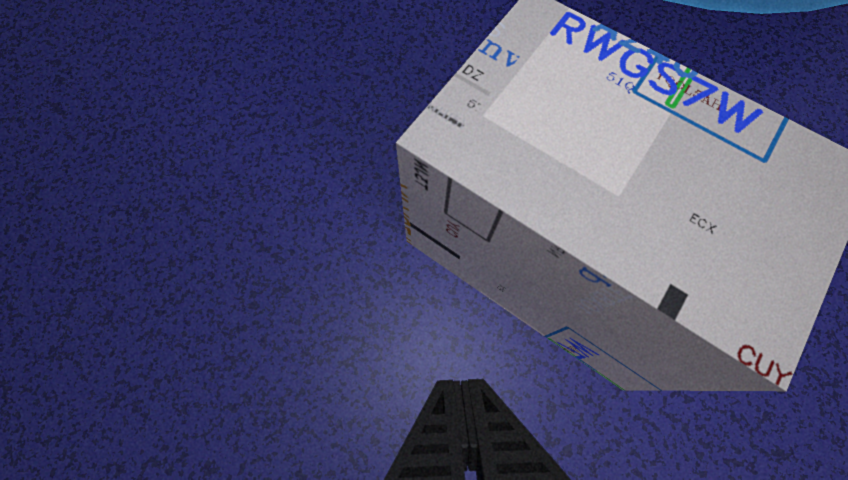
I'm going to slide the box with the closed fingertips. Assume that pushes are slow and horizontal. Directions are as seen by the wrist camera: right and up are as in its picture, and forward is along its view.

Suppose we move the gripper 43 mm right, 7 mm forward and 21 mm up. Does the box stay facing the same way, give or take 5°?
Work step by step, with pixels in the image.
The push goes from (460, 392) to (607, 310).
In the image, it goes mostly right.
The center of mass is at (581, 212). Projected to the push's height, it's at (566, 229).
The push's line passes below the center of mass.
Pushing right, below the center of mass, turns it counterclockwise.
Answer: No

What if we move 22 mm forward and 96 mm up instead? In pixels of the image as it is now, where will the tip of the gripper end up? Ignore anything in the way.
(454, 66)
